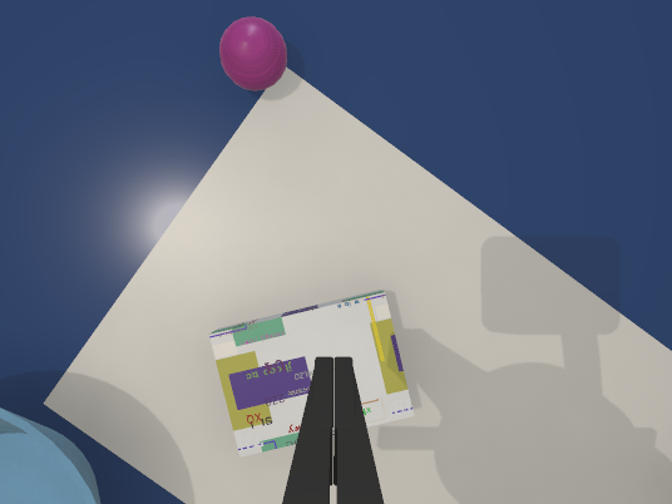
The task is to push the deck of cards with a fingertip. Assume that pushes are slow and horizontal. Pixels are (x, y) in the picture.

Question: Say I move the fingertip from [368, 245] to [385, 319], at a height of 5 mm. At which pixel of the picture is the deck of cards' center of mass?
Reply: [312, 370]

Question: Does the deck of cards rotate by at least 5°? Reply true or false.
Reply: true
